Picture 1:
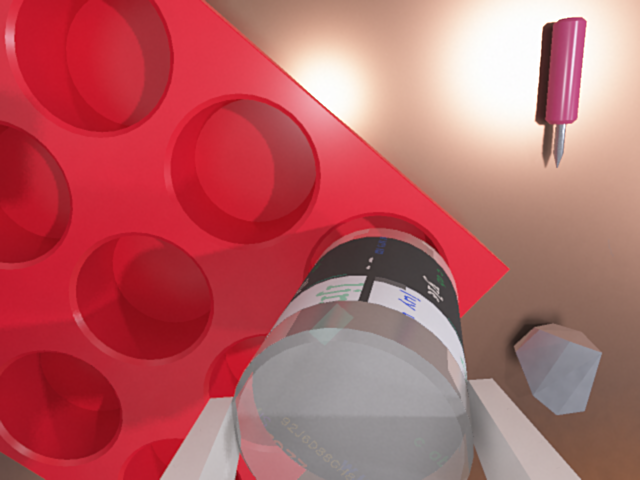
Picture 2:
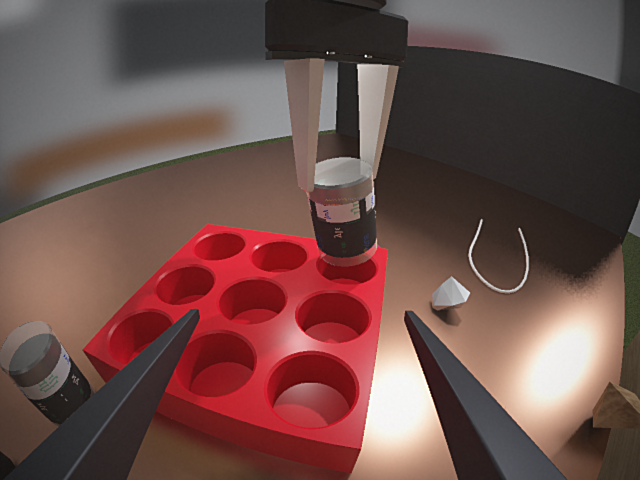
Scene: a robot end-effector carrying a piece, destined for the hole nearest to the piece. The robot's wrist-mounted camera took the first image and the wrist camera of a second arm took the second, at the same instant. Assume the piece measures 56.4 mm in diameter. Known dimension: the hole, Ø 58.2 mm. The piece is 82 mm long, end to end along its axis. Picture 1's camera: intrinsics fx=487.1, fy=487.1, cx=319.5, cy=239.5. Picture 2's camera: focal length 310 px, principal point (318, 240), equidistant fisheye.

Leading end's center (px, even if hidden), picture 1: (381, 297)
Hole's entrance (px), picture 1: (376, 283)
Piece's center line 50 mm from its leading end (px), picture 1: (363, 368)
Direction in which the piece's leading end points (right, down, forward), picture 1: [0.22, -0.30, 0.93]
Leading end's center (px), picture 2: (347, 247)
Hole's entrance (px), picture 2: (347, 264)
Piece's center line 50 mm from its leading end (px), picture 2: (342, 203)
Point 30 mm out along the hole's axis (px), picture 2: (349, 238)
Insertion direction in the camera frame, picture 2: [-0.02, 0.86, 0.51]
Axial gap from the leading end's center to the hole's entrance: 18.8 mm
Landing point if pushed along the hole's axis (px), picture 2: (346, 263)
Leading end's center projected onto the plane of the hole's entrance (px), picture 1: (376, 279)
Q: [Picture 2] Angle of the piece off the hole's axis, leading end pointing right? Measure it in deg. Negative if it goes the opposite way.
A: 9
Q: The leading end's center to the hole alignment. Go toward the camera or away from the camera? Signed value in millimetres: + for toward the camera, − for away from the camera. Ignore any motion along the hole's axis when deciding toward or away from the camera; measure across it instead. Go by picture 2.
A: 1.5
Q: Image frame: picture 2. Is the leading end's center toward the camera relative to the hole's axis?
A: No
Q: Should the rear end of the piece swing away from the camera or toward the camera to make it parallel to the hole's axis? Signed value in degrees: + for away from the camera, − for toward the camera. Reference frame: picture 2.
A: 8
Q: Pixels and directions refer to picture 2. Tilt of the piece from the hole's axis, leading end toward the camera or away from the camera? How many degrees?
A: Away, 8°
